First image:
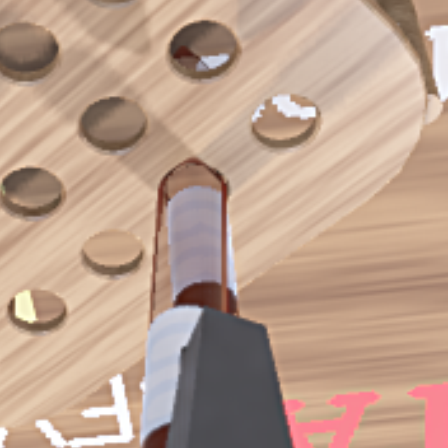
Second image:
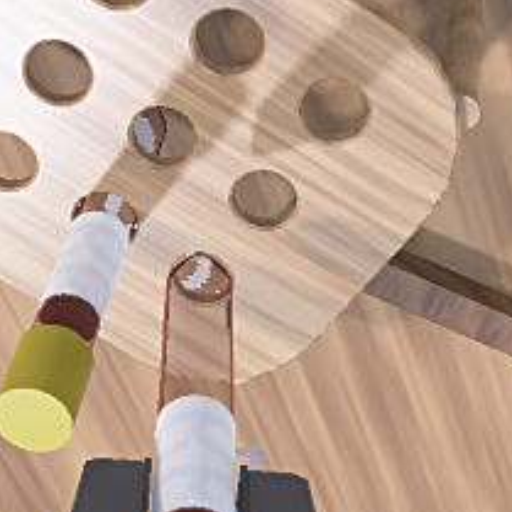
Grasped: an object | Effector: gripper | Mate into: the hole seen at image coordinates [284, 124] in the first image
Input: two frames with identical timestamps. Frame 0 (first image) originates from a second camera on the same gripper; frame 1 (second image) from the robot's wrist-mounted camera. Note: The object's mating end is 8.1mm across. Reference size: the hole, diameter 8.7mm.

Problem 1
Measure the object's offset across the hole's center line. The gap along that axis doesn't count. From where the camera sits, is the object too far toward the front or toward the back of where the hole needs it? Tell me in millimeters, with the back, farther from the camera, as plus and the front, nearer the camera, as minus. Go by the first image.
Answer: -7 mm
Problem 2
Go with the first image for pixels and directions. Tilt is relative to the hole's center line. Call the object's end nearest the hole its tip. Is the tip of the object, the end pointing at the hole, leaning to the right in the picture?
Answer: Yes
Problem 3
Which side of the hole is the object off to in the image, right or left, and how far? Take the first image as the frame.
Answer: Left, 12 mm
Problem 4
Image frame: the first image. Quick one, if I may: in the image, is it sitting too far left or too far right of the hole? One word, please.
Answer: left
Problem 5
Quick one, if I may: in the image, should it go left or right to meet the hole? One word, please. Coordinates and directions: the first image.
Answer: right
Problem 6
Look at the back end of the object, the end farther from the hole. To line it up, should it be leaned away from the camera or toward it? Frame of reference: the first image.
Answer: Away
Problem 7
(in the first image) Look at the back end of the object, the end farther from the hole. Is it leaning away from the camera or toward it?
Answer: Toward it
